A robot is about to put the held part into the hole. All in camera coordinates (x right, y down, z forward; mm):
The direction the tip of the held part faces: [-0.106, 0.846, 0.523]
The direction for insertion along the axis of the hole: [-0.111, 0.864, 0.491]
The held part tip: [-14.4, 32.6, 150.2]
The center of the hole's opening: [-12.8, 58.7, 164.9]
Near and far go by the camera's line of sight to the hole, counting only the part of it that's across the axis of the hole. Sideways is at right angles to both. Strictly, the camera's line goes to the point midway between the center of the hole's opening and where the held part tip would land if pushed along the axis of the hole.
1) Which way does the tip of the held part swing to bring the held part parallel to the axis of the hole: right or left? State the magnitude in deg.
0°
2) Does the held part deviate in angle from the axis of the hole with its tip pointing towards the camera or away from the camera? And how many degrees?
Away, 2°
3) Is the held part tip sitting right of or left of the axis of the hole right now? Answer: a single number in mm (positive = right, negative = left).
-5
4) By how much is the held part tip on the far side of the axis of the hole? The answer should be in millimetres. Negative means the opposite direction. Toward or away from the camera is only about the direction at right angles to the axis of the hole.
0
